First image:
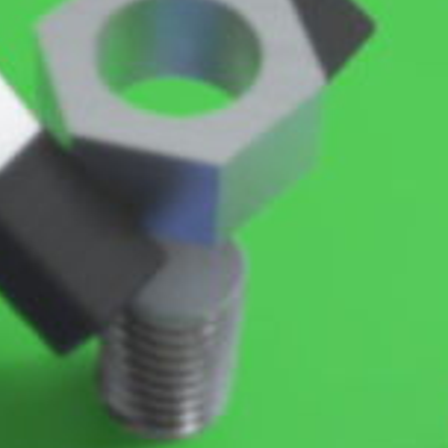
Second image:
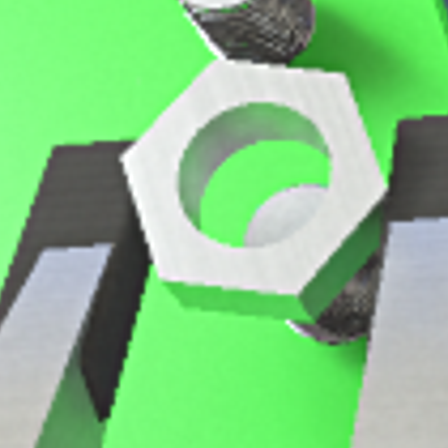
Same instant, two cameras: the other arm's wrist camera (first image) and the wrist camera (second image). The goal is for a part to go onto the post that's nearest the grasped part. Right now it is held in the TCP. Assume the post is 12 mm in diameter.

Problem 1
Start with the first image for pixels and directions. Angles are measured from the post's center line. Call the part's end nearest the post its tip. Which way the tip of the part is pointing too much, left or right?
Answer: It points too much to the right.
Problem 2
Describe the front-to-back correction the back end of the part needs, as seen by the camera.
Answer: Leaning away from the camera
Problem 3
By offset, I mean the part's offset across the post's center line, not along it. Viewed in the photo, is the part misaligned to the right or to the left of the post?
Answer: Left
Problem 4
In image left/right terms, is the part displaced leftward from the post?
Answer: Yes
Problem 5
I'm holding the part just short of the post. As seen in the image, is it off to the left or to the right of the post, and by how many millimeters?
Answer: To the left, 1.5 mm
